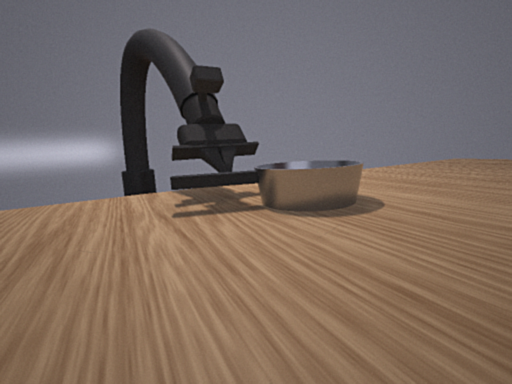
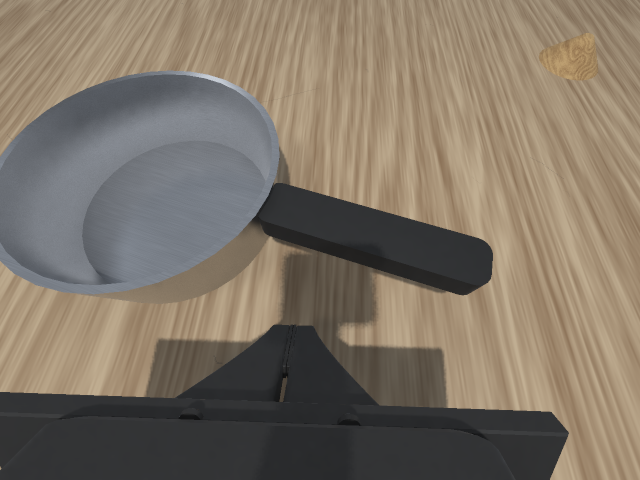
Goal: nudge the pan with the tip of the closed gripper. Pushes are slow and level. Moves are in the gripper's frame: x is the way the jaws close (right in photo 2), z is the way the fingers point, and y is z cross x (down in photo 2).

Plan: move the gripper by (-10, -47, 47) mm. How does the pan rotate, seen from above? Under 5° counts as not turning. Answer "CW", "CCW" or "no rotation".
CCW

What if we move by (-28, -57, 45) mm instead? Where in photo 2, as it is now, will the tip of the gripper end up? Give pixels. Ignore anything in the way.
(244, 167)

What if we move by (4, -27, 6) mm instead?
(304, 258)
